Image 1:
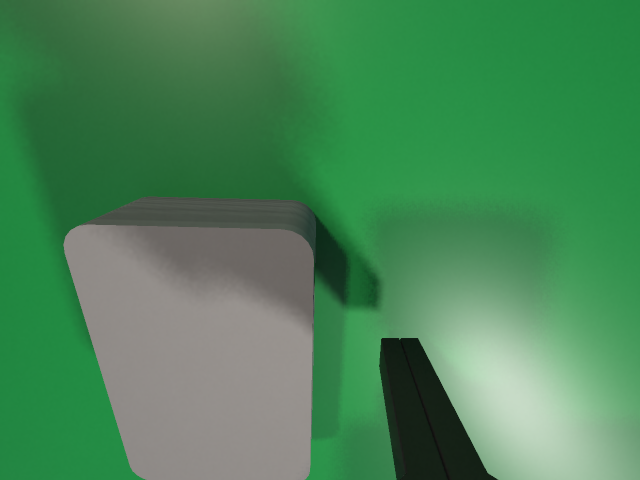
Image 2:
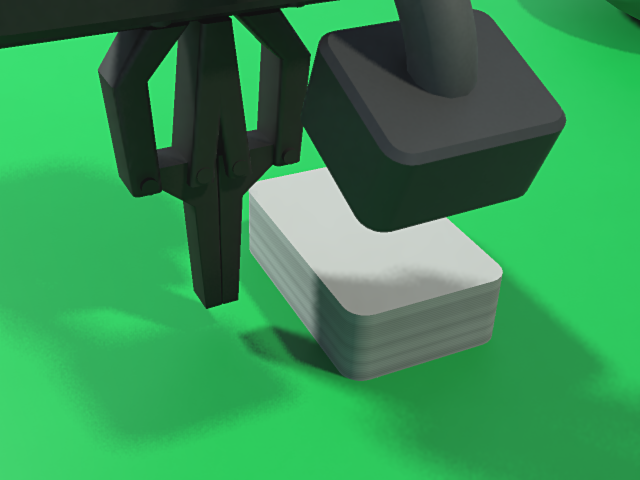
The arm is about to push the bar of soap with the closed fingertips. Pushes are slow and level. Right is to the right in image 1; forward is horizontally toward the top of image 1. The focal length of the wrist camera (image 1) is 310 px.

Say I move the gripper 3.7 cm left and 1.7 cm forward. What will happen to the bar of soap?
It slides, and turns counterclockwise by about 20° (seen from above).

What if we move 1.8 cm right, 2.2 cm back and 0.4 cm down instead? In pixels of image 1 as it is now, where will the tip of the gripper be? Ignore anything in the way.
(445, 400)

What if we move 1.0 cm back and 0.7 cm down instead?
(389, 362)

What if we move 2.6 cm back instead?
(390, 419)
